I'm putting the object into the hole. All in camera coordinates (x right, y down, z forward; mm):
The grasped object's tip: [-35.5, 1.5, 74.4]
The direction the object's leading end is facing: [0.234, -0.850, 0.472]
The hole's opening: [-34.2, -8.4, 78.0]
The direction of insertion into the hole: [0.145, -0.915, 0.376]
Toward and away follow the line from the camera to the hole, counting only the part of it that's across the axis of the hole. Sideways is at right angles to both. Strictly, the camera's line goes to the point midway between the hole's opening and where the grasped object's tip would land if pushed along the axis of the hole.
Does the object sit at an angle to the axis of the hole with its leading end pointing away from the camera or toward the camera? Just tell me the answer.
Away

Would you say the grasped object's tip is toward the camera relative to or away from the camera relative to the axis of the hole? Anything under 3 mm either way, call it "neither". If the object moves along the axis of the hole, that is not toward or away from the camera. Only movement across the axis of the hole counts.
neither

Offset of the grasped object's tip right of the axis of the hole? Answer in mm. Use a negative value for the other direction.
0.4

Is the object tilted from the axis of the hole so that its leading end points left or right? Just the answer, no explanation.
Right
